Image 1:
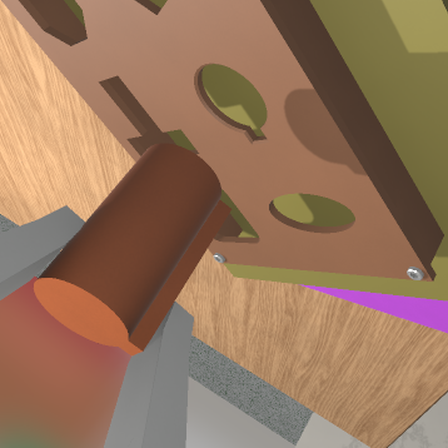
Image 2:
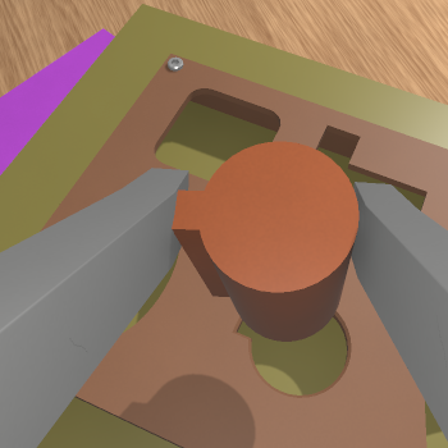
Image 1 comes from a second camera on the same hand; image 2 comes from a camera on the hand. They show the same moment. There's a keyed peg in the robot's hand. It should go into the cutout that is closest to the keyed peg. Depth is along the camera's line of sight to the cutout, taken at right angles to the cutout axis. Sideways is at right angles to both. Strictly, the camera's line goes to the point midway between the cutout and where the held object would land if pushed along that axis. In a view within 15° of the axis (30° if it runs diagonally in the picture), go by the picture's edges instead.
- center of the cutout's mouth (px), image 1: (230, 100)
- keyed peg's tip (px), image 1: (182, 177)
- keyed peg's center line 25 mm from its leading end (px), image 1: (144, 227)
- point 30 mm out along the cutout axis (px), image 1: (183, 150)
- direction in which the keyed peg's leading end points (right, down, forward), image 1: [0.36, -0.63, 0.69]
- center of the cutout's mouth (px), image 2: (299, 343)
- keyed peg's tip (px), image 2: (286, 284)
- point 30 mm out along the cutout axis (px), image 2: (306, 311)
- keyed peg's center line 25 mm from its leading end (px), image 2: (283, 261)
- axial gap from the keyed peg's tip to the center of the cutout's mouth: 35.3 mm
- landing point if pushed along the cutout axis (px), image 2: (282, 326)
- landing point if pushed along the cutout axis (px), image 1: (235, 116)

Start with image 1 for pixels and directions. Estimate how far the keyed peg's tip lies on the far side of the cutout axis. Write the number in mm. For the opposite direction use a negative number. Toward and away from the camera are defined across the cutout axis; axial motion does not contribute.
6.0

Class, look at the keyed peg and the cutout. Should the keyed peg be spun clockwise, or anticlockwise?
clockwise

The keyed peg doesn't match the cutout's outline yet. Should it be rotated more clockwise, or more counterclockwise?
It should be rotated more clockwise.

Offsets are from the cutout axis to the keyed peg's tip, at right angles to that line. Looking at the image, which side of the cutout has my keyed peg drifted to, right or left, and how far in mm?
Right, 5.9 mm

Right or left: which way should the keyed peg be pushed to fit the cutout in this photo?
It should be pushed to the left.

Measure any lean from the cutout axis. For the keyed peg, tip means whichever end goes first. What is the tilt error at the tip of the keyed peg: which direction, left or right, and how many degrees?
Left, 4°

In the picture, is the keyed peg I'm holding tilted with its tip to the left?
Yes

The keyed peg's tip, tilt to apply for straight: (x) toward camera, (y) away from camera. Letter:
x

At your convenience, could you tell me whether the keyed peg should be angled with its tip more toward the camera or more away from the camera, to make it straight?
Toward

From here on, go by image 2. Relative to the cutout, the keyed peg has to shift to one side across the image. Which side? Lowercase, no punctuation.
right
